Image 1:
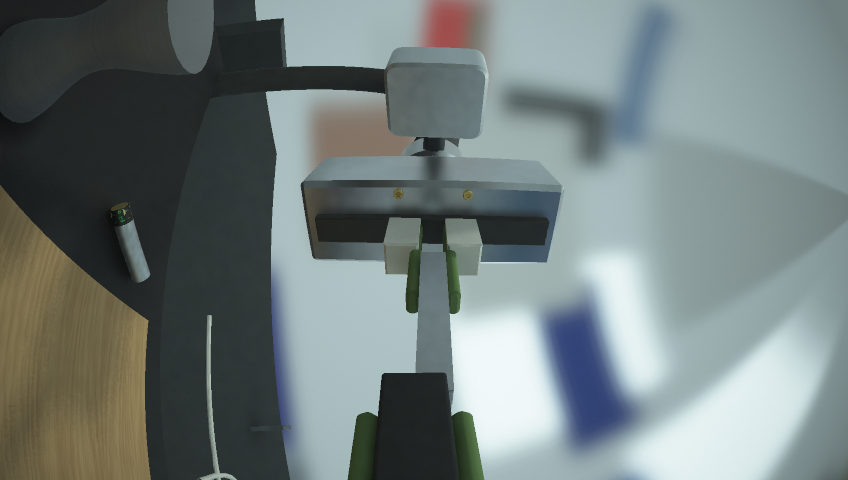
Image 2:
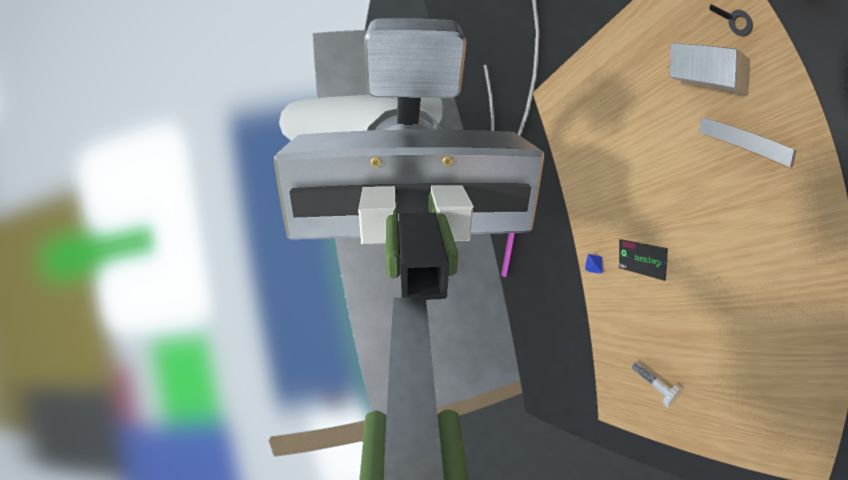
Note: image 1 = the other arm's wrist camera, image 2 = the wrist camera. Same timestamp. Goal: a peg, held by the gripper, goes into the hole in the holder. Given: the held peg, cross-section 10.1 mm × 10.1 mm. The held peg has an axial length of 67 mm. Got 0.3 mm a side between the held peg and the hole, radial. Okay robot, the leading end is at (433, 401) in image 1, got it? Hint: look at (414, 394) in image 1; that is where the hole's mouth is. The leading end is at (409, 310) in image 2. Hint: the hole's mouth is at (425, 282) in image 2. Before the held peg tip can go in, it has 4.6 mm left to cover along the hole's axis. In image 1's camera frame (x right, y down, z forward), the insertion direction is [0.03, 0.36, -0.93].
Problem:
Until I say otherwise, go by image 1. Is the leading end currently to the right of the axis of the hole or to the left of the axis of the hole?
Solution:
right
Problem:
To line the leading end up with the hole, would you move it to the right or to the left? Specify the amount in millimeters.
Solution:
4.8 mm left
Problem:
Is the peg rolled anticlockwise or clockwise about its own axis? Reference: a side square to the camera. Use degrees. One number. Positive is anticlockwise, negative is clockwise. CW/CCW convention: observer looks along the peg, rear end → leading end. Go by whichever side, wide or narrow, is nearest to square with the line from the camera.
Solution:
2
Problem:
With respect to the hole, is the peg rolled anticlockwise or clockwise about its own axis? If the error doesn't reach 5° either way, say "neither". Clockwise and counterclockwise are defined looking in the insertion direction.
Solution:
neither
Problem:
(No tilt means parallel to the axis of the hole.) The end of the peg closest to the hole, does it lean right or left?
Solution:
It leans left.
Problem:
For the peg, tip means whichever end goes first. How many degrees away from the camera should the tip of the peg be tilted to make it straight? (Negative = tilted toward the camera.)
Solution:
-9°
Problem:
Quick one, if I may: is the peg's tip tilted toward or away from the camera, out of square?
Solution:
Away
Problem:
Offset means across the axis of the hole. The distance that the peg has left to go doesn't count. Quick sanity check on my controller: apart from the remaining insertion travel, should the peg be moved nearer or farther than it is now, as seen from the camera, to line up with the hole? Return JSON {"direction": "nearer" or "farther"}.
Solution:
{"direction": "nearer"}
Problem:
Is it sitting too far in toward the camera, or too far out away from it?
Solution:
Too far out away from it
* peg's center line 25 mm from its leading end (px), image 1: (433, 335)
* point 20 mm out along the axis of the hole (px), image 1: (413, 344)
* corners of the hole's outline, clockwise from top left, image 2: (407, 268), (442, 267), (440, 294), (408, 295)
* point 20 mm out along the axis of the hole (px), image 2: (431, 326)
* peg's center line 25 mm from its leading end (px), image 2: (410, 363)
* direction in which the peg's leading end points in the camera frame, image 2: [-0.04, -0.37, 0.93]
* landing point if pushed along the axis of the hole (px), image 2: (409, 301)
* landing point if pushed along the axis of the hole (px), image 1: (434, 414)
